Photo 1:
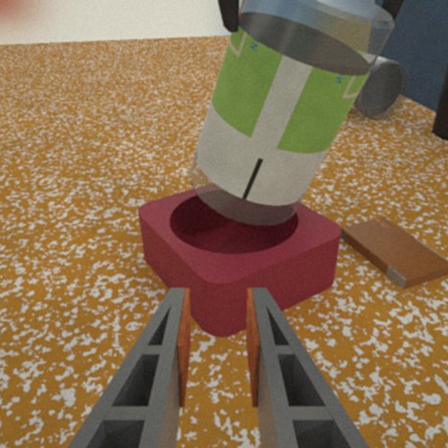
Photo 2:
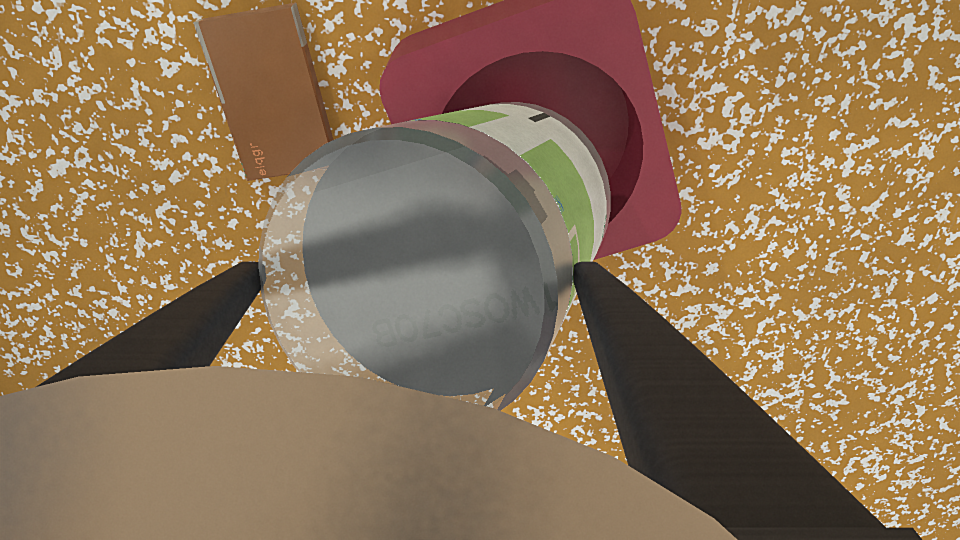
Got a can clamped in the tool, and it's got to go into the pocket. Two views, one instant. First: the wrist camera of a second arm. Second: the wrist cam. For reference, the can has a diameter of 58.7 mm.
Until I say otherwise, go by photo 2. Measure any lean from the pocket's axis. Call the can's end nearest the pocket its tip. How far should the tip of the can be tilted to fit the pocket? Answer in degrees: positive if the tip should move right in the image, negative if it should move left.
-13°
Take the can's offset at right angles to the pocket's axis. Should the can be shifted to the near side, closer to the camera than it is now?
Yes
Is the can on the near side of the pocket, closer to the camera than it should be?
No
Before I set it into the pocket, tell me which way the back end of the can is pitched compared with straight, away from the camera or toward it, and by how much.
Toward the camera by 16°
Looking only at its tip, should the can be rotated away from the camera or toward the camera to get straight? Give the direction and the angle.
Toward the camera, 16°
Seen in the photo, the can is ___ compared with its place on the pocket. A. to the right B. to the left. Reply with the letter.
B
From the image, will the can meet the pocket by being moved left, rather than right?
No
